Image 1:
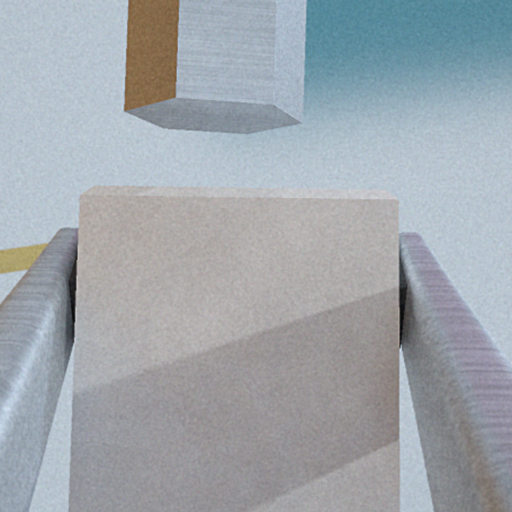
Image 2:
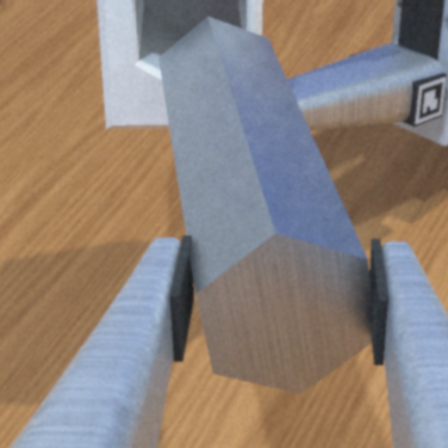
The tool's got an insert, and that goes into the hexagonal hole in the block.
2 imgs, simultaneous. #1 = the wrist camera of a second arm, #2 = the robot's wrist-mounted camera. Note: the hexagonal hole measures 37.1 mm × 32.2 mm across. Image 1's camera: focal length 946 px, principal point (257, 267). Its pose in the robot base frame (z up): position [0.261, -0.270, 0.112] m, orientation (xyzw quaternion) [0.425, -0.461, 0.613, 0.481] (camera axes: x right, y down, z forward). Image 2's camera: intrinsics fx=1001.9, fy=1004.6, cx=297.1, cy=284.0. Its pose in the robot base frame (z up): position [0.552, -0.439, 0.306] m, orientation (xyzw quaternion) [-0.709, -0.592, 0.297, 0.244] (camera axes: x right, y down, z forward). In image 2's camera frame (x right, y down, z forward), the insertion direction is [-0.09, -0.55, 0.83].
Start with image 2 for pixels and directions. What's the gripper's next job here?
Tilt the insert's back end 4° left, pivoting on its tip. Turn it 9° clockwise, as seen from its back end. Shift the insert 0.70 cm left and 0.77 cm closer to the camera. Then push it straight in.
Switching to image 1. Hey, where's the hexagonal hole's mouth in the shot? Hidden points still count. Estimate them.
(250, 205)
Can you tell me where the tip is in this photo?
(214, 117)
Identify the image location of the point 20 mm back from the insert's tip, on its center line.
(218, 18)
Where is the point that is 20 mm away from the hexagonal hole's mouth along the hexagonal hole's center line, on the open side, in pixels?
(252, 110)
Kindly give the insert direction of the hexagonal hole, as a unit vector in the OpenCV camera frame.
[-0.01, 0.99, -0.12]
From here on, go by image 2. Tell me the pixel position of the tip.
(218, 78)
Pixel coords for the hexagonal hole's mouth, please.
(192, 32)
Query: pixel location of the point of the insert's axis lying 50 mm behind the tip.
(240, 151)
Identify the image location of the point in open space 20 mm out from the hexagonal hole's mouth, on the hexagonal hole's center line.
(192, 57)
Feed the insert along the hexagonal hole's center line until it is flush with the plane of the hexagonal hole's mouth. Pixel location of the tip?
(217, 57)
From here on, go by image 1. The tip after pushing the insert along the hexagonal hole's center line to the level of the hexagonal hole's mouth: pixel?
(213, 198)
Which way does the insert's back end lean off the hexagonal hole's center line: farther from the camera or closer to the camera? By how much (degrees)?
Closer, 4°
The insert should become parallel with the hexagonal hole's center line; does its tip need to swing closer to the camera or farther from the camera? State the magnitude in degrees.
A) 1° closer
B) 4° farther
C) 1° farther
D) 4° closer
D
